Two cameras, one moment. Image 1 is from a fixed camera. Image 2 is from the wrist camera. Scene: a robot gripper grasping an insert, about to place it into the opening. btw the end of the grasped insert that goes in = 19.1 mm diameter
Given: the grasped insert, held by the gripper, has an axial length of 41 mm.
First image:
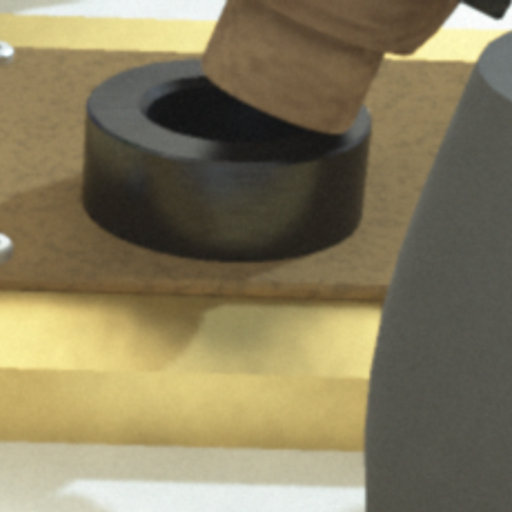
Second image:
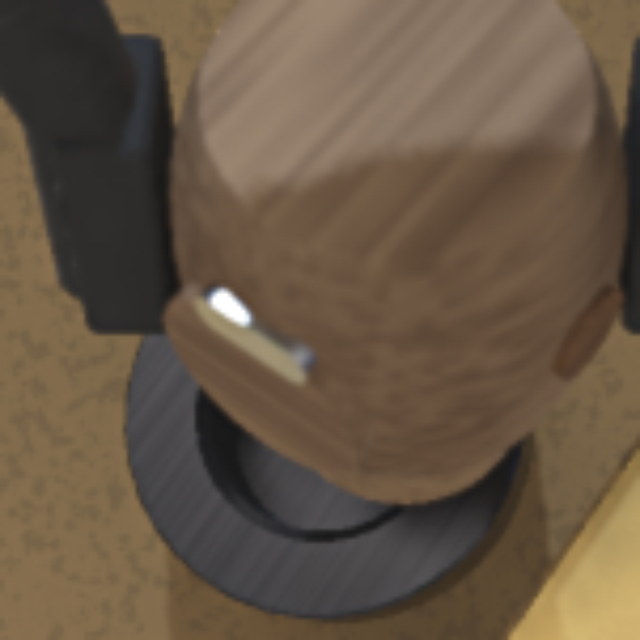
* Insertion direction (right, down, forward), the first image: [-0.03, 0.86, 0.51]
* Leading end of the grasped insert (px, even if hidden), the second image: (403, 400)
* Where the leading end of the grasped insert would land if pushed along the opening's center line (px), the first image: (271, 127)
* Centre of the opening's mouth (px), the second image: (321, 412)
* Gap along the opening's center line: 3.6 mm
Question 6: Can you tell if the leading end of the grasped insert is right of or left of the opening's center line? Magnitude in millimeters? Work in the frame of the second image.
Right, 7.2 mm
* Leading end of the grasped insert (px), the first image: (273, 98)
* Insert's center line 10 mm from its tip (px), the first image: (310, 17)
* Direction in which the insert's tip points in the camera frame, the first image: [-0.37, 0.85, 0.38]
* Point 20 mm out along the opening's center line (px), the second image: (275, 375)
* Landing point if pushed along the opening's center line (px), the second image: (408, 406)
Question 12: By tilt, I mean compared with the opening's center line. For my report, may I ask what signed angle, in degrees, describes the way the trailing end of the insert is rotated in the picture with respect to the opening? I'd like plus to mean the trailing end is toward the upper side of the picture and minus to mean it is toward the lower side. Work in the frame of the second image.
+20°
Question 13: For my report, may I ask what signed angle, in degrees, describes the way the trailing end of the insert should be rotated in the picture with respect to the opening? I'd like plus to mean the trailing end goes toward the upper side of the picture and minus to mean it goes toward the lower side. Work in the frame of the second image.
-20°
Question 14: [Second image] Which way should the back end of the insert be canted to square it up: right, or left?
It should be canted left.
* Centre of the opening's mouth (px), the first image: (229, 108)
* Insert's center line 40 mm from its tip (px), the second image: (397, 97)
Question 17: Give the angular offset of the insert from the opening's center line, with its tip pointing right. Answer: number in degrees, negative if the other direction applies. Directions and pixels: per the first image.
-19
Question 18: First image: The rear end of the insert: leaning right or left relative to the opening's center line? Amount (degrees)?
Right, 19°
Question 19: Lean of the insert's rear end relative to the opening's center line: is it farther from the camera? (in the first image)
Yes
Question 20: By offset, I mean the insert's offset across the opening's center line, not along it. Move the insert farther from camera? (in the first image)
Yes
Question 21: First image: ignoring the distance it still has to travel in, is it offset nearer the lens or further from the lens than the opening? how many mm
nearer the lens, 5.2 mm
